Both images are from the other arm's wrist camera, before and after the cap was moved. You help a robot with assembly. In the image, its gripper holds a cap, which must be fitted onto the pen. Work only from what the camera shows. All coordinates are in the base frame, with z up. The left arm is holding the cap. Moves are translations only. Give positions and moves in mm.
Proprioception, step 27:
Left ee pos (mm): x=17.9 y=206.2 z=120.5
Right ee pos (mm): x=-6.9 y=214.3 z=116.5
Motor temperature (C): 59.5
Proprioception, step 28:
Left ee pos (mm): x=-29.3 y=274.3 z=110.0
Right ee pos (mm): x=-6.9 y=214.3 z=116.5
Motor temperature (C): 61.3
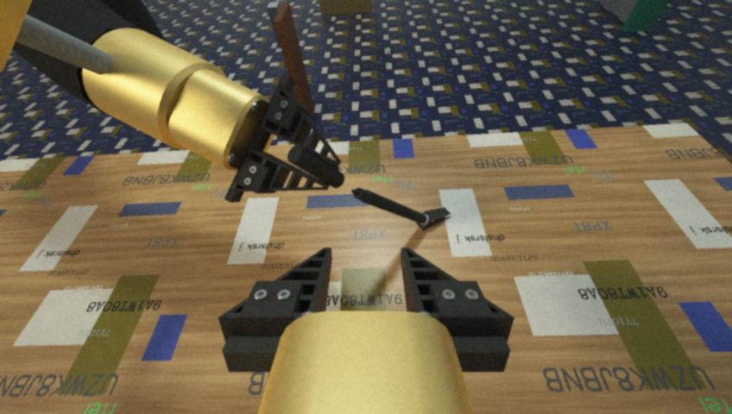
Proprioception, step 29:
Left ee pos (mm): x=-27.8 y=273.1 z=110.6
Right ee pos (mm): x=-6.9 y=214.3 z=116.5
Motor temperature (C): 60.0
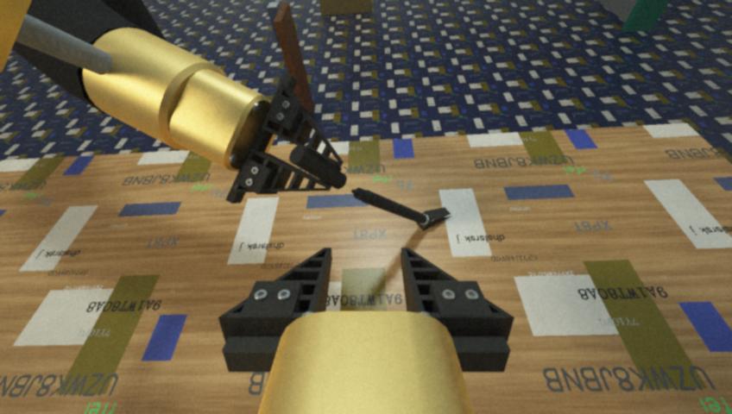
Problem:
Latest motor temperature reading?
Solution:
60.0 C
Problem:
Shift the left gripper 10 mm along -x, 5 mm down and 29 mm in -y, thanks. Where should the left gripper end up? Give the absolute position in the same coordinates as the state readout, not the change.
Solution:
x=-37.8 y=244.1 z=105.6
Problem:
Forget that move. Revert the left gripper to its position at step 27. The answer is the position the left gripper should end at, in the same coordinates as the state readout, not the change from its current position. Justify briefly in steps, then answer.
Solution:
Now at x=-27.8 y=273.1 z=110.6
Move by x=45.7 y=-66.9 z=9.9
x: -27.8 + 45.7 = 17.9
y: 273.1 - 66.9 = 206.2
z: 110.6 + 9.9 = 120.5
Answer: x=17.9 y=206.2 z=120.5
